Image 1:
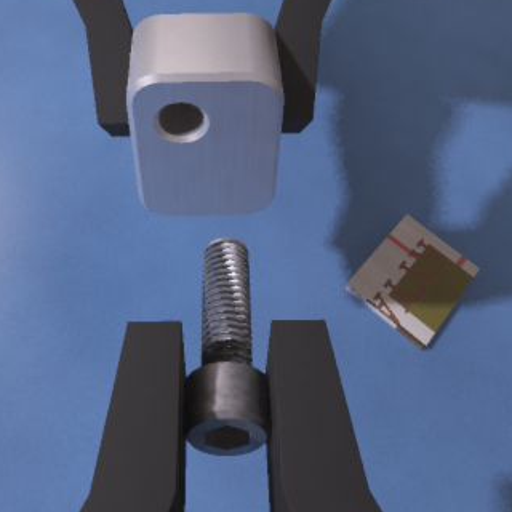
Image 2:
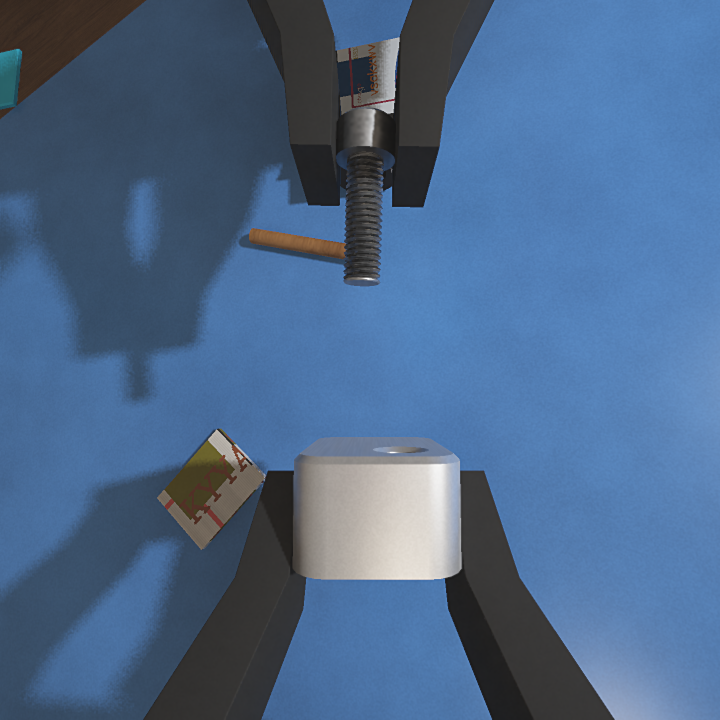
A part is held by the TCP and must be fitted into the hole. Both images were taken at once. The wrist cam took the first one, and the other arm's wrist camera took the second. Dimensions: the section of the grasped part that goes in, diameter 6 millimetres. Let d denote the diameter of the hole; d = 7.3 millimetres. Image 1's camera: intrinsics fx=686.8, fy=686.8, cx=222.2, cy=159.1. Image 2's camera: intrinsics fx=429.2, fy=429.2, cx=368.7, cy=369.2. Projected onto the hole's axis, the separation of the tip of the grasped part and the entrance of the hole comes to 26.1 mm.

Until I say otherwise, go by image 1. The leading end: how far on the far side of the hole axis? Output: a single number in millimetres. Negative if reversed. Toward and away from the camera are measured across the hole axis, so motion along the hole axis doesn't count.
-1.8
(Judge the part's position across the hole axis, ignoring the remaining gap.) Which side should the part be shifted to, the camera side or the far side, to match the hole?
The far side, 1.8 mm.
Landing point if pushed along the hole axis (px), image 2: (361, 450)
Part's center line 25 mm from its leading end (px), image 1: (227, 437)
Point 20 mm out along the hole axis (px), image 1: (179, 223)
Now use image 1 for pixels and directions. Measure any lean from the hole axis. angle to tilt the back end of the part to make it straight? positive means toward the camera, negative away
-5°
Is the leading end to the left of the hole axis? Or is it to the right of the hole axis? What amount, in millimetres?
Right, 6.1 mm
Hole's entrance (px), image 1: (181, 123)
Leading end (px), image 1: (226, 251)
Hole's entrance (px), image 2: (400, 449)
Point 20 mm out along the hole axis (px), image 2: (400, 323)
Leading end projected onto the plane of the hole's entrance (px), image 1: (220, 114)
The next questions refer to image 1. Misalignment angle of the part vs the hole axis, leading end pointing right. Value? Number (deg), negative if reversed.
2
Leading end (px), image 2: (361, 283)
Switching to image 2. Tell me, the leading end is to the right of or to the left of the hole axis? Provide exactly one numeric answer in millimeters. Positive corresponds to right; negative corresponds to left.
-6.1
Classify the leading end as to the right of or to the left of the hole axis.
Left
